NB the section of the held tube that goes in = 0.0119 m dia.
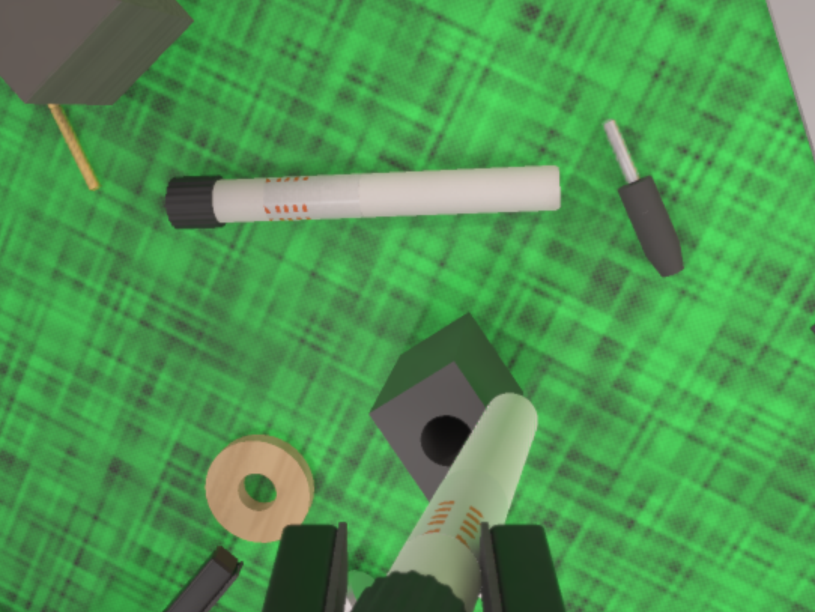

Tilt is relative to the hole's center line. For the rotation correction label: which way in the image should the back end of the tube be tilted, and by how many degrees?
Right, 7°
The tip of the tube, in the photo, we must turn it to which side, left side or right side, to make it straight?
left
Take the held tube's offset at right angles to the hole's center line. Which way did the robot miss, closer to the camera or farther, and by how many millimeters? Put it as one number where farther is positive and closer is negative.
-9 mm
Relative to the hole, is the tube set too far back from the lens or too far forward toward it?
Too far forward toward the lens, 9 mm.
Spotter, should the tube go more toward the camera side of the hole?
No
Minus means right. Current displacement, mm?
-14 mm
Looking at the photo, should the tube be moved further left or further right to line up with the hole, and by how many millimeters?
Further left, 14 mm
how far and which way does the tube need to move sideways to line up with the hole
14 mm left
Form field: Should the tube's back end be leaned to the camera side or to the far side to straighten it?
The back end should be leaned 4° to the far side.
